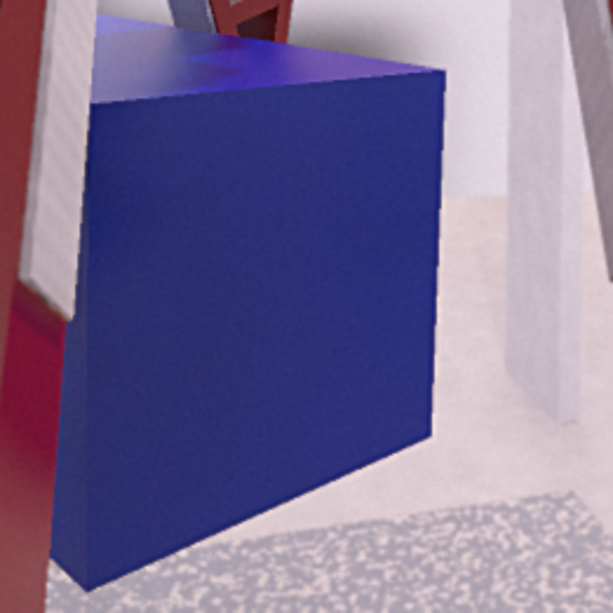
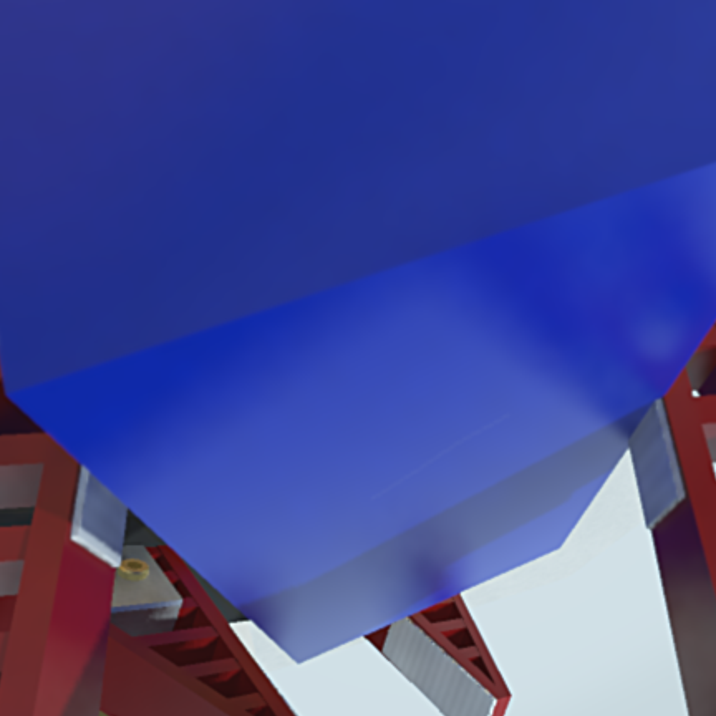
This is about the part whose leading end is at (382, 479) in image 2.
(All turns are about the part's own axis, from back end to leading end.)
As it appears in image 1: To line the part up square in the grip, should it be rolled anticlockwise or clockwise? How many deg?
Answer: 19 degrees anticlockwise

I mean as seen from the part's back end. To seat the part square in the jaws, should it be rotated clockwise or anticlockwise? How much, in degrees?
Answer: 19 degrees clockwise

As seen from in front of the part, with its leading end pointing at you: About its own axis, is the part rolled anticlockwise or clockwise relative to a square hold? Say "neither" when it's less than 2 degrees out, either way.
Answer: Clockwise

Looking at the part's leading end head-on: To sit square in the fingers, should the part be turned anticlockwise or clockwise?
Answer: Anticlockwise
